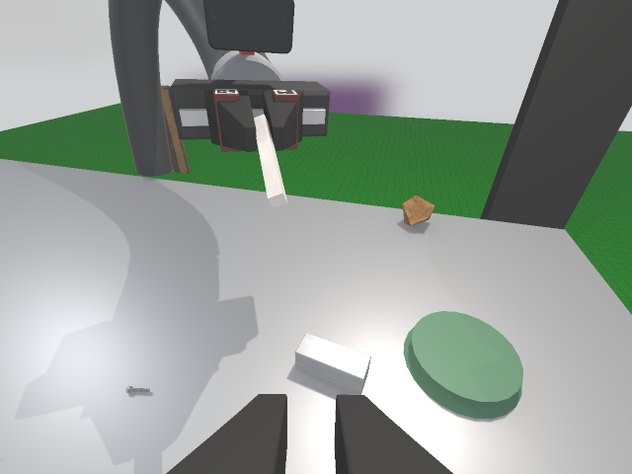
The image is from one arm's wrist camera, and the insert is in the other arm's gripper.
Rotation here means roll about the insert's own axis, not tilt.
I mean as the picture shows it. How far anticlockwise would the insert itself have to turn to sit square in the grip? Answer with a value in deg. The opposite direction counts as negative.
-22
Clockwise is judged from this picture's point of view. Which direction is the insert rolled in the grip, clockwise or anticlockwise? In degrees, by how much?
22 deg anticlockwise
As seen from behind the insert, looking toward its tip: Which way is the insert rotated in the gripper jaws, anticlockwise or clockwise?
Clockwise
